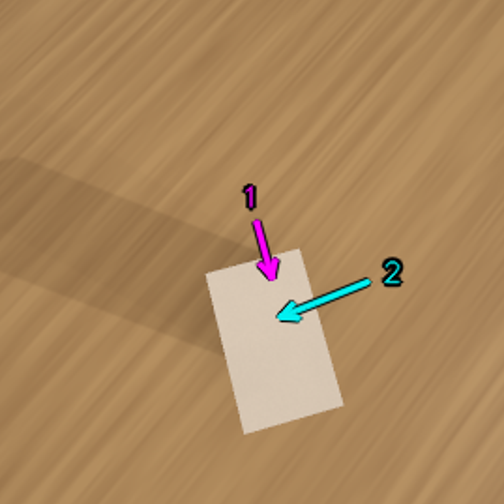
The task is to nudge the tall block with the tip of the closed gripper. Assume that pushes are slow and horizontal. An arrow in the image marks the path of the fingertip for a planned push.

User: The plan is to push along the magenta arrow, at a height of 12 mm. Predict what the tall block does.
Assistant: It slides, and turns clockwise by about 15° (seen from above).
